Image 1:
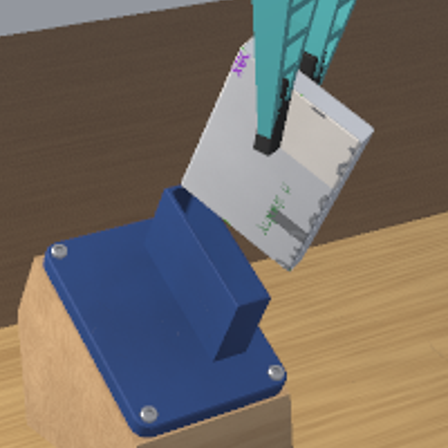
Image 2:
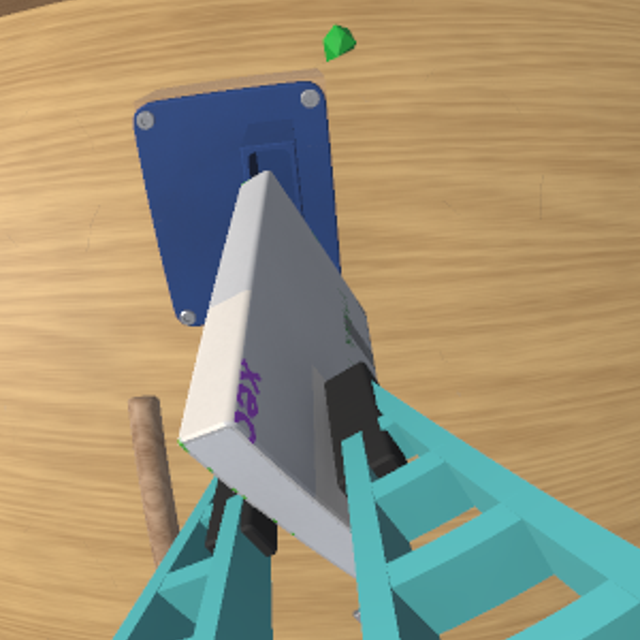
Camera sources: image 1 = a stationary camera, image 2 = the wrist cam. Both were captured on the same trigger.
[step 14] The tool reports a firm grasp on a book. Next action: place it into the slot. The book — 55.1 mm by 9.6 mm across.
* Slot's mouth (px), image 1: [217, 241]
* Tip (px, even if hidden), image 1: [240, 221]
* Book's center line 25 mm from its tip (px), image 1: [259, 184]
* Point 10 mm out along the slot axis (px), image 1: [224, 225]
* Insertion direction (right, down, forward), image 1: [-0.29, 0.71, 0.64]
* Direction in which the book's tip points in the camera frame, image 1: [-0.29, 0.65, 0.71]
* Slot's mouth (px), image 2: [280, 243]
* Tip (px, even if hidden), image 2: [307, 254]
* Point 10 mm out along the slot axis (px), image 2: [280, 258]
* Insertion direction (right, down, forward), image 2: [-0.05, -0.40, 0.92]
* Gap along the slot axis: 9.6 mm
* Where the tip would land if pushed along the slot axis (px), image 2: [306, 240]
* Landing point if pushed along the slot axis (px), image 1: [234, 237]
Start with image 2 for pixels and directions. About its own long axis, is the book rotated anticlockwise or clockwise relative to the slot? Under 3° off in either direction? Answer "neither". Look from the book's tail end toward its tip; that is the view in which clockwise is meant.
Anticlockwise
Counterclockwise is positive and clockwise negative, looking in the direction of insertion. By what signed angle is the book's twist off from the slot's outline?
+25°
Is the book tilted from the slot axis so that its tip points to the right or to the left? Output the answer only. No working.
Right
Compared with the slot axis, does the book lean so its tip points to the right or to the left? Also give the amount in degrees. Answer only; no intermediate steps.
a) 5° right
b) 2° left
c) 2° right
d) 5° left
c
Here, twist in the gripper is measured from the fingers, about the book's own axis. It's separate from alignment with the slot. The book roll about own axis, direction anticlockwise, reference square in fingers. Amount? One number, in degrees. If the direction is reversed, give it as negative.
0
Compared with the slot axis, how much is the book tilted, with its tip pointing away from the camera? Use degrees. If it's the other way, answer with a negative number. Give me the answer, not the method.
-5
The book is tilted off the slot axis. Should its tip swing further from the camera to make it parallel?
Yes
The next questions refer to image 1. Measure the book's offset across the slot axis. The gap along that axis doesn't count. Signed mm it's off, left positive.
-5.4 mm
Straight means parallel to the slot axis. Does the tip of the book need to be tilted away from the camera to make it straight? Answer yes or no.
no
